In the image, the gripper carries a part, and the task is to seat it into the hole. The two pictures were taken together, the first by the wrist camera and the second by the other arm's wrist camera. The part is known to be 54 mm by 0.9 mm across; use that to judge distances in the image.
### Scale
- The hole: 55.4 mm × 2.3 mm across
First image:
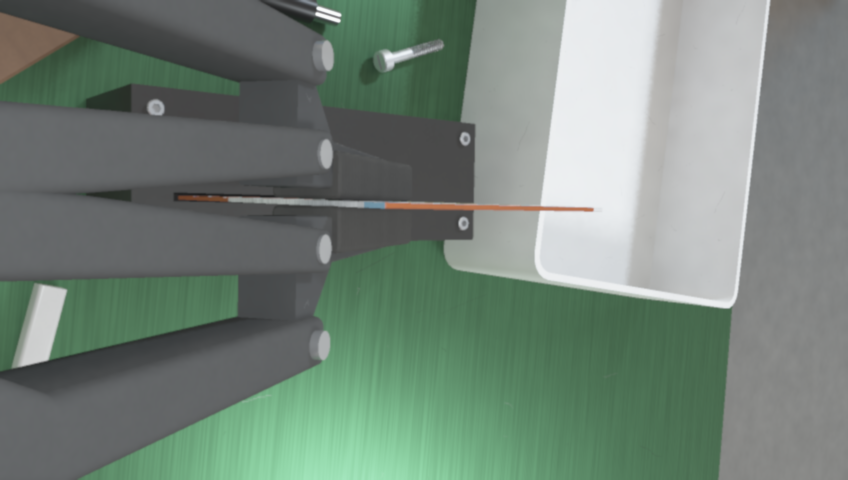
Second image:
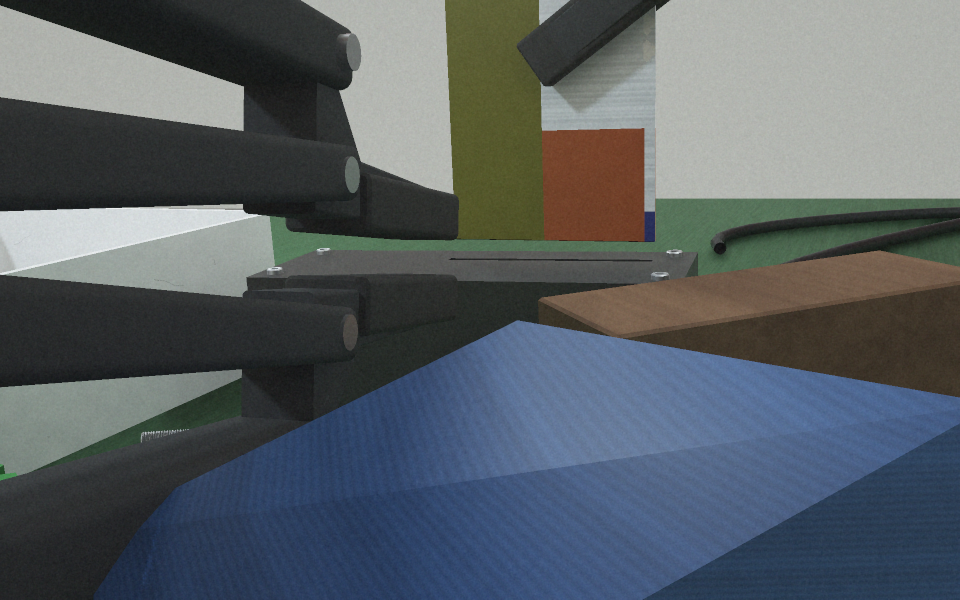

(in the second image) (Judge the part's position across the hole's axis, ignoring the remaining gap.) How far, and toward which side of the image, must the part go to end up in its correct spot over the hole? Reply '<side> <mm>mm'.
left 1.4mm
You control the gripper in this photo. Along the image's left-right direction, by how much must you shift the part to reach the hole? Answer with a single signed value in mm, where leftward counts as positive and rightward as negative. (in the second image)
+1.4 mm
